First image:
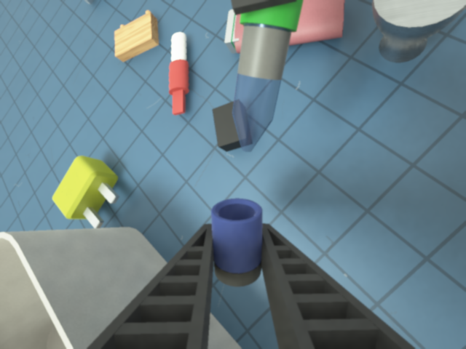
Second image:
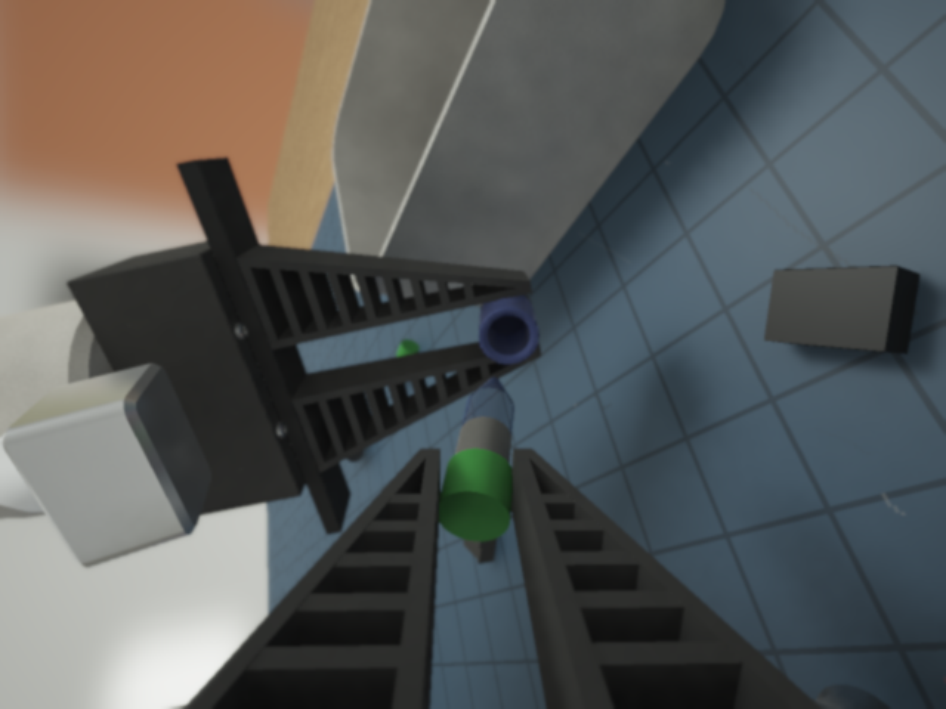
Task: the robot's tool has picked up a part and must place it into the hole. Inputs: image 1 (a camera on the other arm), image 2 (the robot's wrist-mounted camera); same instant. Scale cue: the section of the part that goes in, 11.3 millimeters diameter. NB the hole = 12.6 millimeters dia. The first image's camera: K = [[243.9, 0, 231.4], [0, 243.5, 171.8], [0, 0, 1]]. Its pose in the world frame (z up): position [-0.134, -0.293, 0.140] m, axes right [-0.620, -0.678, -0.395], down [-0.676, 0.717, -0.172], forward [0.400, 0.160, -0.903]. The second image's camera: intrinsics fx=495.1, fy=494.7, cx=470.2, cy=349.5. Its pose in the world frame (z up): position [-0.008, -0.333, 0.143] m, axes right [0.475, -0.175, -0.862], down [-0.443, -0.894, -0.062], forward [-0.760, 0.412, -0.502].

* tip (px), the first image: (246,150)
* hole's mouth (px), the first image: (236,208)
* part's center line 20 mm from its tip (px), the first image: (259,77)
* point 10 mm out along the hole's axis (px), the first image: (236,181)
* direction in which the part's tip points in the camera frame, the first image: [-0.13, 0.89, 0.45]
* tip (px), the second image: (494,381)
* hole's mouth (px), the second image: (508,336)
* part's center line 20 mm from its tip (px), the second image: (485,435)
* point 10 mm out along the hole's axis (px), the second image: (510,349)
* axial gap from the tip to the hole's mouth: 21.9 mm
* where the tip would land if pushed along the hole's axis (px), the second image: (493,349)
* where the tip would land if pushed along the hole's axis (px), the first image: (246,215)

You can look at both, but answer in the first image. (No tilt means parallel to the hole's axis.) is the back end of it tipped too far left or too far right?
right

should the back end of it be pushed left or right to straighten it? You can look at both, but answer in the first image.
left

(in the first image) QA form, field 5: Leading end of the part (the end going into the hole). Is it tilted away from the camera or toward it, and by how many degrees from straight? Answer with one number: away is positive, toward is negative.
7°

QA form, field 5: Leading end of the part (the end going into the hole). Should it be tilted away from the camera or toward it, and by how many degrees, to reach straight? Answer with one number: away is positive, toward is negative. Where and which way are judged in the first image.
-7°

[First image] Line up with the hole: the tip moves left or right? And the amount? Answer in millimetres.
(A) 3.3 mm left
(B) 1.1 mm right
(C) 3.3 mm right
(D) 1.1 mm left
A

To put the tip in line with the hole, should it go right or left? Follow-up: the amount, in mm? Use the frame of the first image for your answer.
3.3 mm left

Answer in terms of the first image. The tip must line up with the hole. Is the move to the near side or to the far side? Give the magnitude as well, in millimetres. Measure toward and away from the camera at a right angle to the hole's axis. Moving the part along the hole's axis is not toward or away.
4.7 mm to the far side

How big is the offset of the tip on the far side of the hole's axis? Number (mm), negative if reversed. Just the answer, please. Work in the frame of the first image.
-4.7

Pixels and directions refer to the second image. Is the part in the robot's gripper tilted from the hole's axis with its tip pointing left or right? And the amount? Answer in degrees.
6 degrees right

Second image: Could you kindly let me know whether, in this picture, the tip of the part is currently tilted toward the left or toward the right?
The tip is tilted toward the right.
